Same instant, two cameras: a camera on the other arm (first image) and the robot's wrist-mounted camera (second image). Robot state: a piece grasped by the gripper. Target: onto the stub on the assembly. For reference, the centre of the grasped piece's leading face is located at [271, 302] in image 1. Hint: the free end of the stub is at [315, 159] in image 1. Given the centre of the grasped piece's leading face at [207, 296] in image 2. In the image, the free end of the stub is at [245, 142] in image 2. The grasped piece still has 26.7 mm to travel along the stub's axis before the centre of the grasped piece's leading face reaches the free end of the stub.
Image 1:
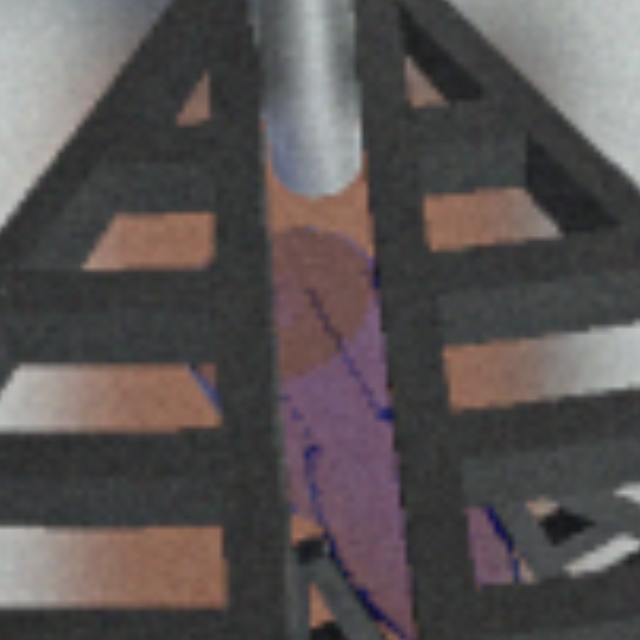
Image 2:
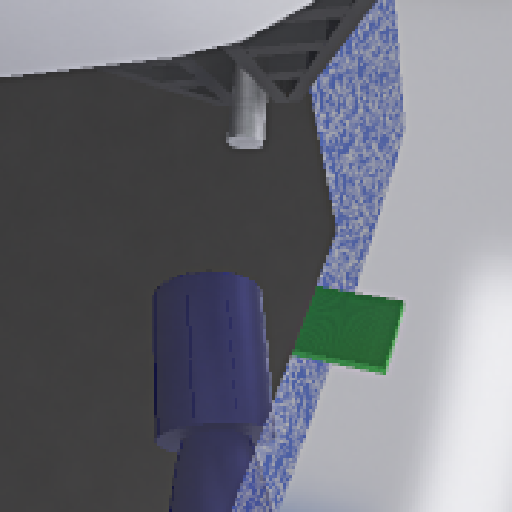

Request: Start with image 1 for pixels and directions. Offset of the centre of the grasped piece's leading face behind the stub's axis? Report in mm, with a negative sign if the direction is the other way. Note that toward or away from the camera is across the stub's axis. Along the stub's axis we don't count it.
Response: 1

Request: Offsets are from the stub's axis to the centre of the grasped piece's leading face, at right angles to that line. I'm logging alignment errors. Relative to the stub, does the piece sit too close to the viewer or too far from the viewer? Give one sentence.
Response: It sits too far from the viewer.

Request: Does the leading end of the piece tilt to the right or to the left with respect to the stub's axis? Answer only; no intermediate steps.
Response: Left

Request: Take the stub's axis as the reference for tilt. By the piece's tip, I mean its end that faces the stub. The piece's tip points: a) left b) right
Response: a

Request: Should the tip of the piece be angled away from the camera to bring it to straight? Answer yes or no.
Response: no
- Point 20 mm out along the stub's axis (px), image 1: [327, 275]
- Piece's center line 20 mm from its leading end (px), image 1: [343, 423]
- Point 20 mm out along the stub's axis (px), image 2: [235, 256]
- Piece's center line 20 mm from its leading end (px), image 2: [214, 410]
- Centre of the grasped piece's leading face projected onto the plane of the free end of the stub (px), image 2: [221, 145]
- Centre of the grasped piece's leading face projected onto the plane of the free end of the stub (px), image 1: [246, 152]
